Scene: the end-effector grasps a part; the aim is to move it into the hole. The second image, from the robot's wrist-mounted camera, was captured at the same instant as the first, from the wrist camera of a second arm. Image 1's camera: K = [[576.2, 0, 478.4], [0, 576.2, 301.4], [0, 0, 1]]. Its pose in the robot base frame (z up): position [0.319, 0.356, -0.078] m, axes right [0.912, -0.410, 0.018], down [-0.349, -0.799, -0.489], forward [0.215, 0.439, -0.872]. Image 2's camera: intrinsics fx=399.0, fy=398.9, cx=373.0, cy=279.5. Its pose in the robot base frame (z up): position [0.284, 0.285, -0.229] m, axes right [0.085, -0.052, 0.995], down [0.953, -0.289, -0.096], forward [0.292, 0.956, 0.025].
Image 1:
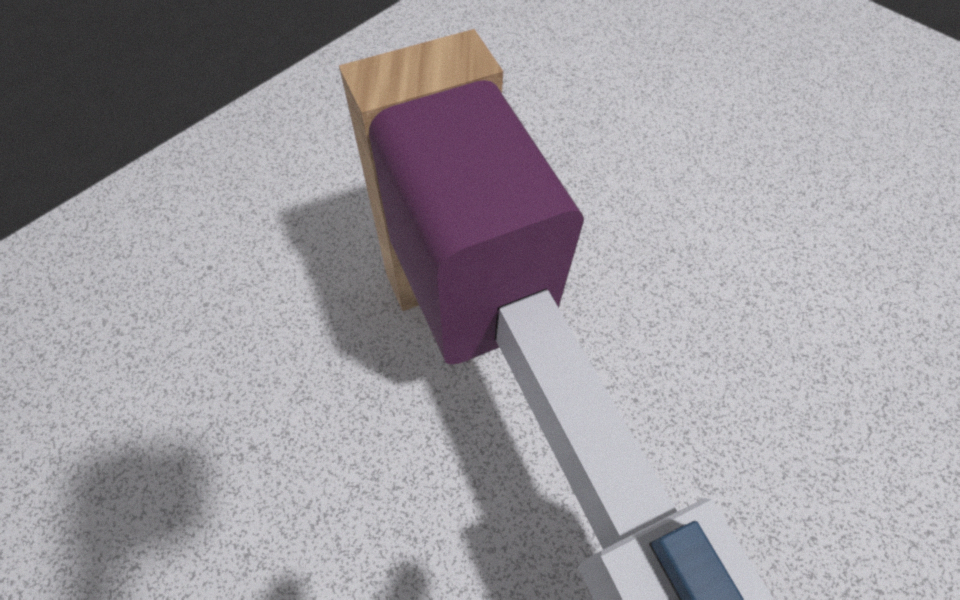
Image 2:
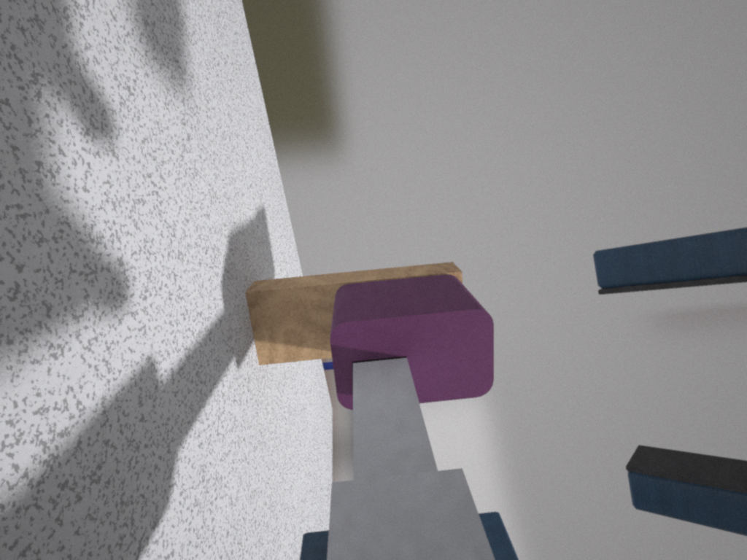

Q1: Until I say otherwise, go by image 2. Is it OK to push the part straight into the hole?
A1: Yes. It's lined up and straight, so slide it straight in.
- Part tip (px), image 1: (520, 315)
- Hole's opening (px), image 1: (519, 315)
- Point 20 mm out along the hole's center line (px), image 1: (551, 374)
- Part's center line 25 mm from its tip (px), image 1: (560, 389)
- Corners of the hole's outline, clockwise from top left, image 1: (497, 307), (547, 287), (538, 322), (494, 340)
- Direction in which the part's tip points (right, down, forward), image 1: [-0.41, -0.80, 0.44]
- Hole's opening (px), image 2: (380, 376)
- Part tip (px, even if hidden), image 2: (381, 376)
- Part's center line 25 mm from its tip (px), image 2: (386, 416)
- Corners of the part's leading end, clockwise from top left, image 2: (354, 363), (405, 358), (407, 389), (358, 394)
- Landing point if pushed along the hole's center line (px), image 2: (381, 376)
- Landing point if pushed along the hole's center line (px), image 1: (519, 314)
